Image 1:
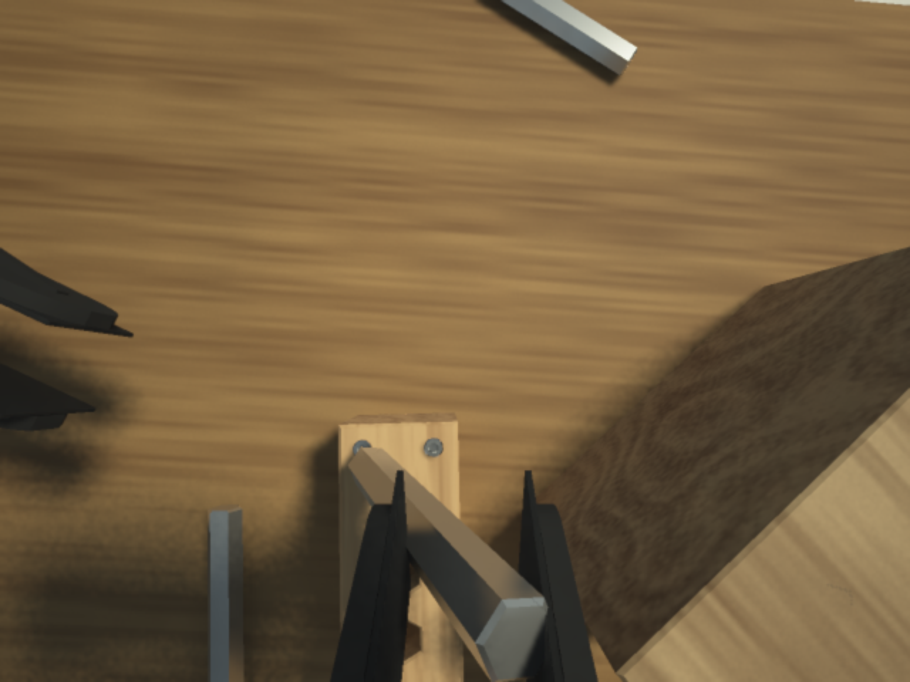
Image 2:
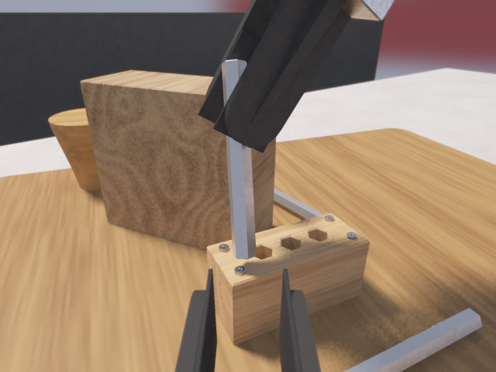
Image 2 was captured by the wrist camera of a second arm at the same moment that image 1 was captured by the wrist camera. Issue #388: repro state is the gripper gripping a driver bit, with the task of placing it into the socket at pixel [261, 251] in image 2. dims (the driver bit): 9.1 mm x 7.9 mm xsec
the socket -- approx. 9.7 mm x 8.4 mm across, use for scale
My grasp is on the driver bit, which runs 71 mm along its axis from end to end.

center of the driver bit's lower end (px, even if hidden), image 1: (368,465)
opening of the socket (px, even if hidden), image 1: (398,509)
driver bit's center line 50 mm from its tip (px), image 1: (447,556)
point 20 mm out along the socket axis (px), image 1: (390,535)
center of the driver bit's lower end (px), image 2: (244,256)
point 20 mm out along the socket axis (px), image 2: (263,208)
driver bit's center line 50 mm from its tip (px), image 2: (237,122)
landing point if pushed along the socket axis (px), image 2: (244,266)
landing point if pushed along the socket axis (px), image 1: (371,462)

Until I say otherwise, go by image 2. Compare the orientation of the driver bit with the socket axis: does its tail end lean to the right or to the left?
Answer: left

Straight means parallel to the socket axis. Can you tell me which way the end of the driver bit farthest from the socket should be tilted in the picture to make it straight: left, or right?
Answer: Right

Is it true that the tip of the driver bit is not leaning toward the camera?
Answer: No

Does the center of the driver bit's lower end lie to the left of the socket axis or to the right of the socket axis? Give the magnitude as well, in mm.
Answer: left, 7 mm

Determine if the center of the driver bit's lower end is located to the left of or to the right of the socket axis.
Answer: left

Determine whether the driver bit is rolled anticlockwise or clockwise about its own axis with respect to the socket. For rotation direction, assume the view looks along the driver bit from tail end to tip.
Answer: anticlockwise

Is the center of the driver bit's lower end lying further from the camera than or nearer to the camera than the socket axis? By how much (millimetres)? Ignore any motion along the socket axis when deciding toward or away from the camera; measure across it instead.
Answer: nearer, 10 mm

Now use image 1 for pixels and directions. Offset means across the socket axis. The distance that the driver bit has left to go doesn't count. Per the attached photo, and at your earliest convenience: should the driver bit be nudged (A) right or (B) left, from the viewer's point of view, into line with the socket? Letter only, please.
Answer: A

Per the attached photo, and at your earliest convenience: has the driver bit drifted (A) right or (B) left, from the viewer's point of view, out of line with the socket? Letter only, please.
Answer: B
